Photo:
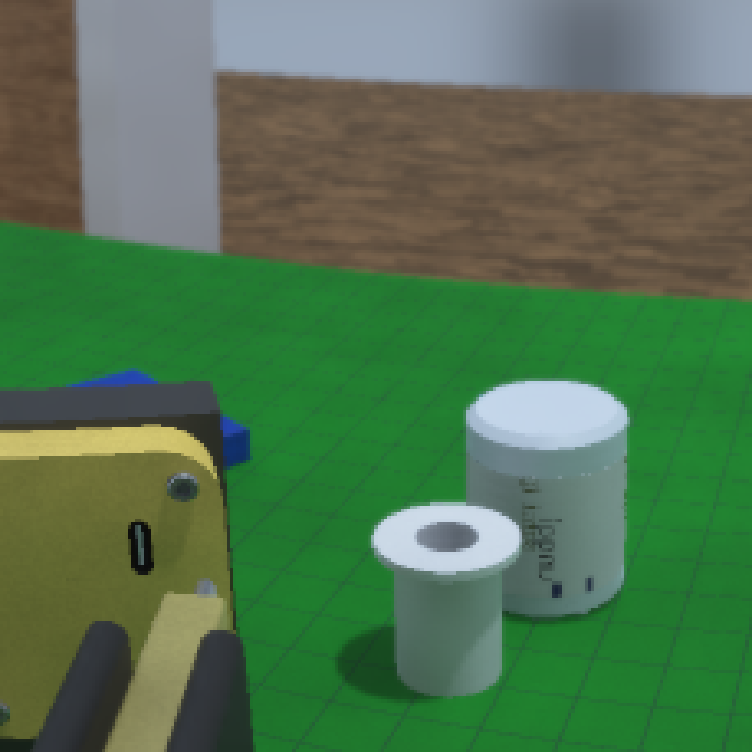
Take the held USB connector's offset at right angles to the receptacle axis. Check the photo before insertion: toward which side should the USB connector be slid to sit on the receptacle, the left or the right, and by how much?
The left, 7 mm
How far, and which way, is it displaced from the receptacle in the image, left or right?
7 mm right
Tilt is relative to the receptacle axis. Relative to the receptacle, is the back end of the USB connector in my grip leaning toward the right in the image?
No
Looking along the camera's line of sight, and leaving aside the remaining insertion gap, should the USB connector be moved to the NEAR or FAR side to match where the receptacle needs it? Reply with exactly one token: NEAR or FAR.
NEAR
